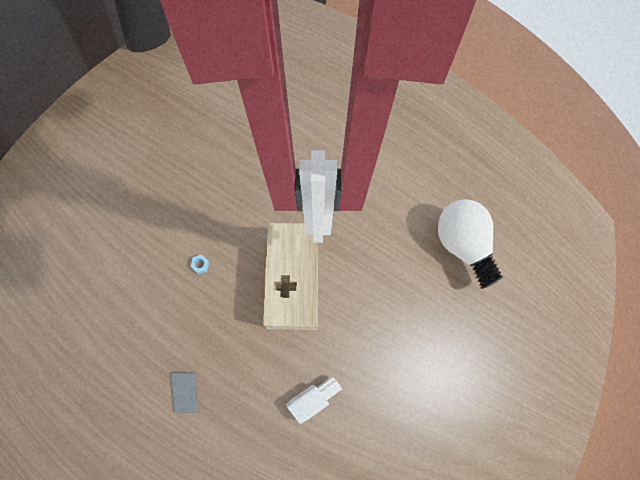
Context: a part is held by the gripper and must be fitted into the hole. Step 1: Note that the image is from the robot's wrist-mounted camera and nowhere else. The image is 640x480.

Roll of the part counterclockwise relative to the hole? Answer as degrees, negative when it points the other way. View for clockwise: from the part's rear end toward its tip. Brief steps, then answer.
Across its tip, its midline runs from [306, 230] to [330, 230]
Matched to the hole, that would run from [306, 230] to [330, 230]
So it's rolled about 0°
Answer: 0
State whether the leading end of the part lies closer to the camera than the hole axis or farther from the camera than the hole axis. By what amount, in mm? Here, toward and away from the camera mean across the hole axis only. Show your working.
Tip at [318, 230], hole at [285, 286]
Gap along the axis ≈ 32.3 mm
Pushed straight in, it lands at [315, 247]
Its miss has a component of 38.5 px farther from the camera
Scale that way ≈ 1.36 px/mm
Offset = 38.5 / 1.36 = 28.3 mm
Answer: 28.3 mm farther
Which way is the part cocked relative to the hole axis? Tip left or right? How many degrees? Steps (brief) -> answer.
Tip at [318, 230]
50 mm back along its center line: [318, 191]
If it were straight, that would be at [323, 191]
The difference has a component of 5.3 px left
At about 2.11 px/mm, that's 5.3 / 2.11 = 2.5 mm
Its rear end leans asin(2.5 / 50) = 3° that way, so its tip points right
Answer: 3° right
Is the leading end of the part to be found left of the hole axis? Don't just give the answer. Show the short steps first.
Tip at [318, 230], hole at [285, 286]
Gap along the axis ≈ 32.3 mm
Pushed straight in, it lands at [315, 247]
Its miss has a component of 31.7 px right
Scale that way ≈ 1.41 px/mm
Offset = 31.7 / 1.41 = 22.5 mm
Answer: no
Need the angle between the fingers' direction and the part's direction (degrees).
0
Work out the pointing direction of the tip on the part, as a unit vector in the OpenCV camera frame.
[0.00, 0.34, 0.94]
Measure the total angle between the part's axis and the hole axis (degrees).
3
